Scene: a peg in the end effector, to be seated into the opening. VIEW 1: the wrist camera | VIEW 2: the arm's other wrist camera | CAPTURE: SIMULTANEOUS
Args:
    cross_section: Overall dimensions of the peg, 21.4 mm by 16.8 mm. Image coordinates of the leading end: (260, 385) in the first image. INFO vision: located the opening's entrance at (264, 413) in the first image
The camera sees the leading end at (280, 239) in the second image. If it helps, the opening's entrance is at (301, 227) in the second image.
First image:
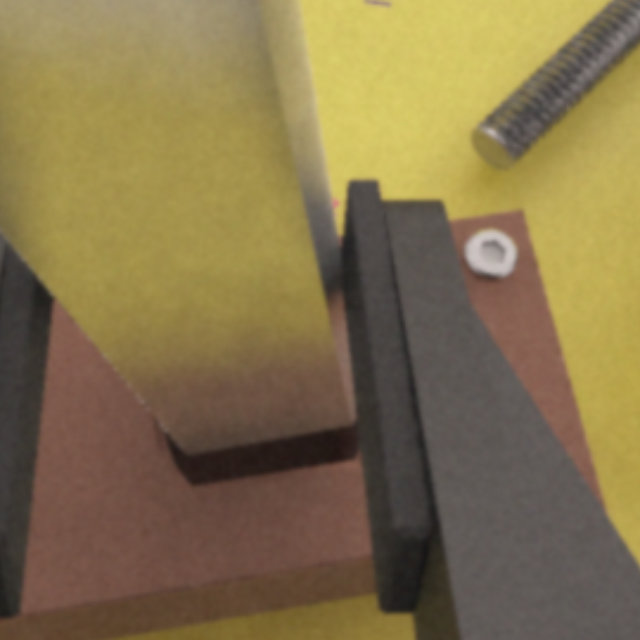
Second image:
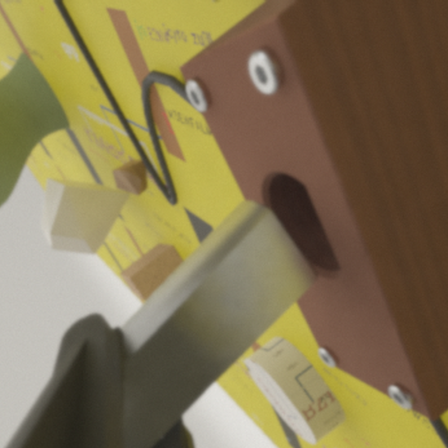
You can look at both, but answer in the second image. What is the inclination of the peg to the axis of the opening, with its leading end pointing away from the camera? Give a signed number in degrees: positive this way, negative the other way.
-3

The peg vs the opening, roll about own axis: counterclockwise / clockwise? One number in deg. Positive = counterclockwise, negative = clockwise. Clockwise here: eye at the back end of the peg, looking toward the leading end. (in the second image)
-1

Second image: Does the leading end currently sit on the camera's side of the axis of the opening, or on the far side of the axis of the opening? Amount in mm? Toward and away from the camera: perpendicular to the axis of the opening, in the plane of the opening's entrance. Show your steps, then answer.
The second image: leading end at (280, 239), opening at (301, 227)
The first image: leading end at (260, 385), opening at (264, 413)
Let g be the gap along the axis, d the offset away from the second image's camera, and s the offset downward in the second image
s ≈ -0.7 mm
In the second image it looks 4.5 mm out along the axis: 0.91 g + 0.4 d = 4.5
In the first image it looks -0.8 mm across the axis (right is positive): -0.7 d - 0.72 s = -0.8
Solving: g = 4.1 mm, d = 1.9 mm
Answer: far side, 1.9 mm

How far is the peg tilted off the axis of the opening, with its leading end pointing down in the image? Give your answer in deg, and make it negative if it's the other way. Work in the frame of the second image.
-9
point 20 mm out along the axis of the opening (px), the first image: (273, 357)
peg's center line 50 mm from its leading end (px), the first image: (180, 209)
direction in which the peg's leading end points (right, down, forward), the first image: [0.13, 0.35, 0.93]
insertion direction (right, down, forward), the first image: [-0.02, 0.39, 0.92]
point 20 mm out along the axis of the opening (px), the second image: (219, 290)
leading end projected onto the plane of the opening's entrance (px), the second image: (296, 227)
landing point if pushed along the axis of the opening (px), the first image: (259, 395)

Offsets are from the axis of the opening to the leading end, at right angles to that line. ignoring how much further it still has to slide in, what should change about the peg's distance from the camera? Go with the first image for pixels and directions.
make it closer

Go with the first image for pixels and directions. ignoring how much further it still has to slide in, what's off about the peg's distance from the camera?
it's too far

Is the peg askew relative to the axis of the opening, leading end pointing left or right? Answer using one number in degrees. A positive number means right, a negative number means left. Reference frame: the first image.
9

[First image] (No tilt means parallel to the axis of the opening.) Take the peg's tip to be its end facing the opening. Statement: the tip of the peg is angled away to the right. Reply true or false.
true
